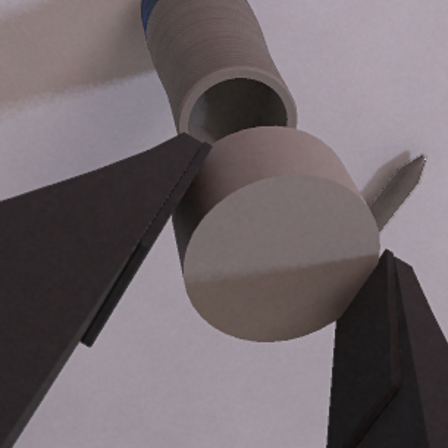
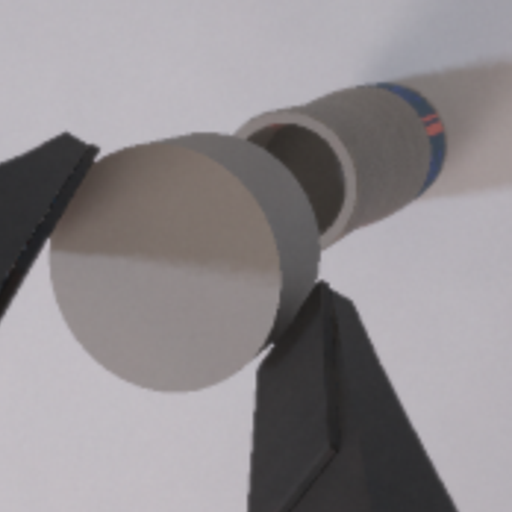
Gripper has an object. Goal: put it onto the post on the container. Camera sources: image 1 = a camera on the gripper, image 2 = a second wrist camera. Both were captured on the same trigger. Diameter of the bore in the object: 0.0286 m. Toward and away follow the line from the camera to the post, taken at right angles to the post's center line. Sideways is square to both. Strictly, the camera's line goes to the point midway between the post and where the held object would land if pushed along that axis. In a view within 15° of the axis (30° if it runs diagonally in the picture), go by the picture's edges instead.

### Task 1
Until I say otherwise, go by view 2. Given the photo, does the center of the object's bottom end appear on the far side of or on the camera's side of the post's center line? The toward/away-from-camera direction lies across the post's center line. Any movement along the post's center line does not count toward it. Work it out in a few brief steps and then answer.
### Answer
View 2: leading end at (211, 246), post at (285, 185)
View 1: leading end at (263, 207), post at (238, 124)
Let g be the gap along the axis, d the offset away from view 2's camera, and s the offset downward in view 2
s ≈ 4.0 mm
In view 2 it looks 12.9 mm out along the axis: 0.33 g + 0.94 d - 0.03 s = 12.9
In view 1 it looks 15.2 mm out along the axis: 0.45 g - 0.15 d - 0.88 s = 15.2
Solving: g = 41.4 mm, d = -0.7 mm
So: camera's side
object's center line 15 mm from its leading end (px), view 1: (281, 253)
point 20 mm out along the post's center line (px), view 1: (255, 166)
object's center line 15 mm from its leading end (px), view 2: (167, 266)
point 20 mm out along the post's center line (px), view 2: (247, 200)
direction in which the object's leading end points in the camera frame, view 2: [0.29, -0.13, 0.95]
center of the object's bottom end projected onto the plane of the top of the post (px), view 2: (297, 204)
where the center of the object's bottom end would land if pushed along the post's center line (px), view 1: (227, 111)
